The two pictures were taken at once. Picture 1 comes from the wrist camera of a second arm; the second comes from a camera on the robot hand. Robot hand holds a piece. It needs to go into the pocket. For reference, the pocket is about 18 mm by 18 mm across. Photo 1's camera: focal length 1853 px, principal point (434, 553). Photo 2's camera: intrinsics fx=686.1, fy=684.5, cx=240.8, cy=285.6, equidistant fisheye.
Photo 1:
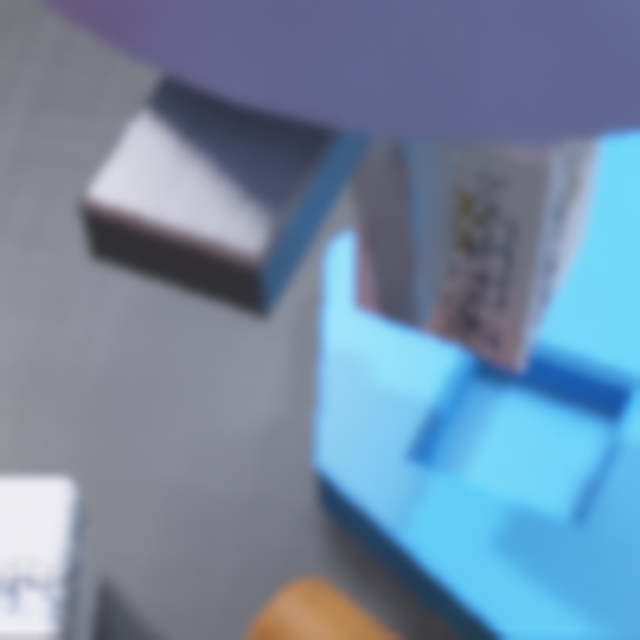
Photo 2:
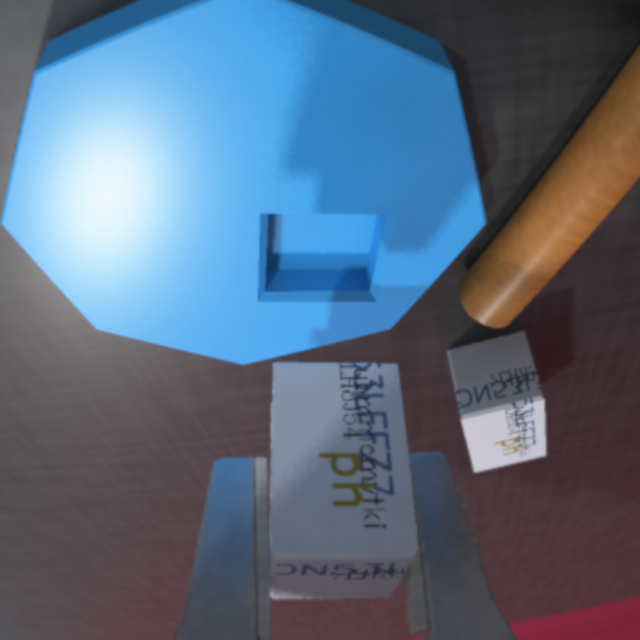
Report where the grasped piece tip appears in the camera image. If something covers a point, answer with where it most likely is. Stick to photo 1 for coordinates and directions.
(468, 280)
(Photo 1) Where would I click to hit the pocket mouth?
(528, 419)
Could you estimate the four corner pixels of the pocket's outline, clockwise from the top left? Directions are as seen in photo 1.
(483, 329), (636, 384), (575, 515), (416, 455)
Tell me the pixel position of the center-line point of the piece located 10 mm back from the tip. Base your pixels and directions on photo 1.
(476, 212)
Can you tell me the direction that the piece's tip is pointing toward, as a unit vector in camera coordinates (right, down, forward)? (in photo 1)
[-0.06, 0.51, 0.86]
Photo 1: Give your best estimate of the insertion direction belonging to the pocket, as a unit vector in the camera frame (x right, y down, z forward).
[-0.01, 0.49, 0.87]
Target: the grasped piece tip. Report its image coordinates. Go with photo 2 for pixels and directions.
(330, 394)
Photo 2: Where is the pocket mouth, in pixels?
(323, 260)
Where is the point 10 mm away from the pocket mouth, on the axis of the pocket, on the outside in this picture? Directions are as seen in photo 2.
(328, 309)
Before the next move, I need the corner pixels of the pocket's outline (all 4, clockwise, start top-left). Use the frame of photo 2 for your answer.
(268, 219), (387, 220), (370, 296), (265, 297)
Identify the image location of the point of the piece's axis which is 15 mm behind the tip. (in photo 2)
(334, 484)
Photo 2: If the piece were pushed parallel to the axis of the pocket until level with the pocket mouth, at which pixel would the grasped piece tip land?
(320, 291)
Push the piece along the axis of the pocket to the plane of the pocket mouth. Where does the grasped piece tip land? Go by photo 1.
(462, 397)
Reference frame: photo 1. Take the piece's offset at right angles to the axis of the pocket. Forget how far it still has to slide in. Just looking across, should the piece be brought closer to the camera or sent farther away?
closer
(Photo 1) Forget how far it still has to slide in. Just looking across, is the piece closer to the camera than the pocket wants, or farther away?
farther away
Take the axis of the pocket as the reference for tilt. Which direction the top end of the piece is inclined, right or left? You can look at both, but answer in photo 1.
It is inclined to the right.
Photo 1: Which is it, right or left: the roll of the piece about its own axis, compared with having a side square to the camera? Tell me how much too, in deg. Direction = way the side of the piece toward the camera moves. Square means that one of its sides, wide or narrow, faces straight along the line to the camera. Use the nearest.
16.8° left
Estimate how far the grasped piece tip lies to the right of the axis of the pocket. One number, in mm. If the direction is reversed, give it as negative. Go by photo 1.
-7
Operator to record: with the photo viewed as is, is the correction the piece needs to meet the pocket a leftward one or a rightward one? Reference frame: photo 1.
Rightward
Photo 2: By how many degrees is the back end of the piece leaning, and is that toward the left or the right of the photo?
1.7°, toward the left.
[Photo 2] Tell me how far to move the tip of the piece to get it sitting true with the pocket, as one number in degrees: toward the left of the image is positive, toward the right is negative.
1.7°
